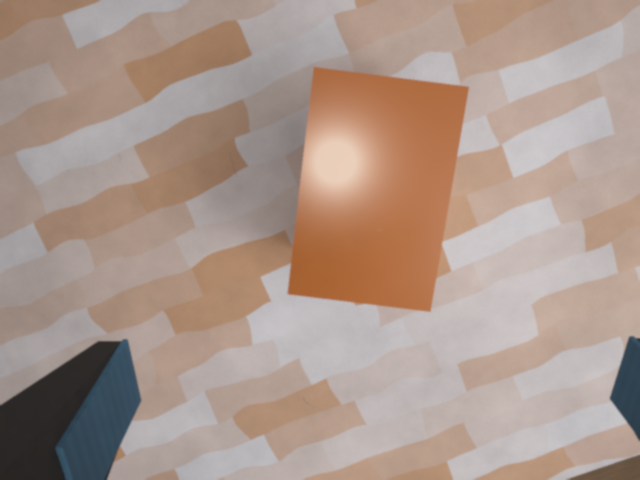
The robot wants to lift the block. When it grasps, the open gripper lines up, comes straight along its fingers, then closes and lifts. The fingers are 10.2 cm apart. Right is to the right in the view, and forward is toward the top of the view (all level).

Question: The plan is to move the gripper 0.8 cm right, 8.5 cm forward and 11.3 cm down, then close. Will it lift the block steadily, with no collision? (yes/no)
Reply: no

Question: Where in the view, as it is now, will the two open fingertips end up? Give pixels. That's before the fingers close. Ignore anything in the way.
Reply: (246, 55) and (494, 52)

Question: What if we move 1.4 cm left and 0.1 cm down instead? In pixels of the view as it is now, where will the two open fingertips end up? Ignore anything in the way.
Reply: (73, 369) and (551, 366)

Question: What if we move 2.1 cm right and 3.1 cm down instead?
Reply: (254, 320) and (626, 318)

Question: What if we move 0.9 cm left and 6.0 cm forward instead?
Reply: (65, 79) and (602, 71)

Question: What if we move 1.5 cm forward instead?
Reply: (129, 303) and (624, 300)

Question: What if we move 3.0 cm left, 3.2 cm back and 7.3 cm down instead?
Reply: (136, 364) and (409, 363)

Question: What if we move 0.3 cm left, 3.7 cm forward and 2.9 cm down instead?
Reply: (158, 186) and (557, 182)

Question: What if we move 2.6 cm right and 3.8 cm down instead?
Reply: (276, 312) and (630, 310)

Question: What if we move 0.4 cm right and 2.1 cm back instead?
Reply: (160, 457) and (627, 456)
